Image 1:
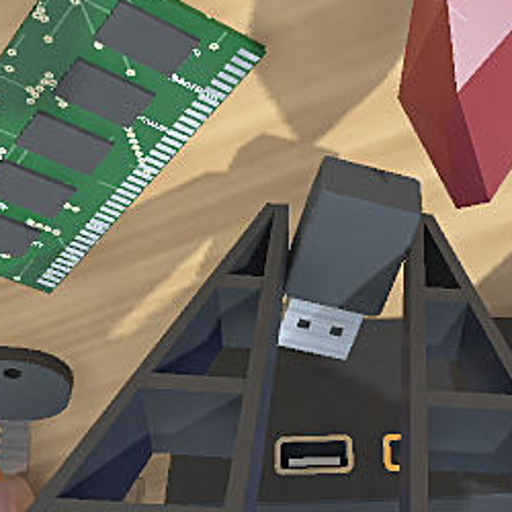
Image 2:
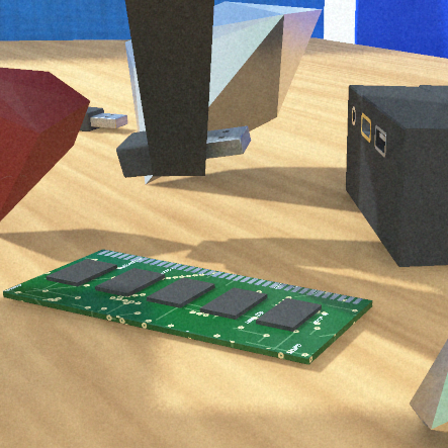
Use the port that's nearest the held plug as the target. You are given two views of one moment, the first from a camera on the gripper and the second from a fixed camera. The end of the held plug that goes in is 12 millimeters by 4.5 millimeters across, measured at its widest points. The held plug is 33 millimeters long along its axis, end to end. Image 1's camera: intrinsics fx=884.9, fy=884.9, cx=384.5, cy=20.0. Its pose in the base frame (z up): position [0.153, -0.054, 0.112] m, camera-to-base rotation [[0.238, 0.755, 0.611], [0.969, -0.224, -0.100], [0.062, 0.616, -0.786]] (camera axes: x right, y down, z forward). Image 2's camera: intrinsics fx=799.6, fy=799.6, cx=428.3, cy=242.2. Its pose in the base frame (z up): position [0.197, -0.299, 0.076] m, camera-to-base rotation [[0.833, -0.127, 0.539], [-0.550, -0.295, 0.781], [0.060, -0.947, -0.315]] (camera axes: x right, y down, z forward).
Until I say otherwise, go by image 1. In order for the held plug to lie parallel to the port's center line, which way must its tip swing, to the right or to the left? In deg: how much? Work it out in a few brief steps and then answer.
Tip at x=311, y=342
30 mm back along its center line: x=366, y=198
If it were straight, that would be at x=314, y=222
The difference has a component of 52.2 px to the right
At about 6.93 px/mm, that's 52.2 / 6.93 = 7.5 mm
Its back end leans asin(7.5 / 30) = 14° that way, so its tip points to the left
So: Right, 14 deg
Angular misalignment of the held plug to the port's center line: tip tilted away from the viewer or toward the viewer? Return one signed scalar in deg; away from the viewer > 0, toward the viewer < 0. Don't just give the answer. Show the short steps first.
Tip at x=311, y=342
30 mm back along its center line: x=366, y=198
If it were straight, that would be at x=314, y=222
The difference has a component of 31.5 px away from the viewer
At about 5.43 px/mm, that's 31.5 / 5.43 = 5.8 mm
Its back end leans asin(5.8 / 30) = 11° that way, so its tip points toward the viewer
So: -11
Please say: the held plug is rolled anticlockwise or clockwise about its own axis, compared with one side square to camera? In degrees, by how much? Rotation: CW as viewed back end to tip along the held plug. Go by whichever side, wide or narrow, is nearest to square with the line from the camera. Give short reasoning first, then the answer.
Across its tip, its midline runs from x=275, y=334 to x=346, y=350
Square to the camera, that would run from x=276, y=328 to x=345, y=356
So it's rolled about 12° anticlockwise
So: Anticlockwise, 12 deg
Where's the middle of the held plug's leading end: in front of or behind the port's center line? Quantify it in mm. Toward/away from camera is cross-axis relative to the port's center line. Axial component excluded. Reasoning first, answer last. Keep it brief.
Image 1: tip at x=311, y=342, port at x=314, y=454
Image 2: tip at x=245, y=139, port at x=380, y=140
Let g be the gap along the axis, d the offset away from image 1's camera, and s the offset to the right in image 1
s ≈ -1.2 mm
In image 1 it looks 16.3 mm out along the axis: 0.44 g + 0.9 d + 0.01 s = 16.3
In image 2 it looks 36.9 mm out along the axis: 0.98 g + 0.05 d + 0.22 s = 36.9
Solving: g = 37.9 mm, d = -0.4 mm
So: In front, 0.4 mm
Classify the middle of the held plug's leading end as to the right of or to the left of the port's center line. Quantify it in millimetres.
Left, 1.2 mm
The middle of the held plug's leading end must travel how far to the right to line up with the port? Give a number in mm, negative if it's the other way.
1.2
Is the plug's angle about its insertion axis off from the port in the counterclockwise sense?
No.
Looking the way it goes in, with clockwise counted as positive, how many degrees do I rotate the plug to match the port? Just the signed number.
-5
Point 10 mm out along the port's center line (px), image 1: x=315, y=427
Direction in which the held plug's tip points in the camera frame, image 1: [-0.31, 0.86, 0.41]
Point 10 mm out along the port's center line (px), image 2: x=346, y=140
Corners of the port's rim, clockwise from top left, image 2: x=376, y=127, x=385, y=136, x=384, y=154, x=375, y=144
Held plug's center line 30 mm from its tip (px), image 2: x=138, y=153
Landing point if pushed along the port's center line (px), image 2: x=381, y=140
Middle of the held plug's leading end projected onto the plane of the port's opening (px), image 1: x=307, y=456
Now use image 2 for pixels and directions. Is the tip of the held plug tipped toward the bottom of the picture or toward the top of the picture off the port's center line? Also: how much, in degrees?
Up, 8 deg
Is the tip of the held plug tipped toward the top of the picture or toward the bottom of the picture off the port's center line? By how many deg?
Up, 8 deg
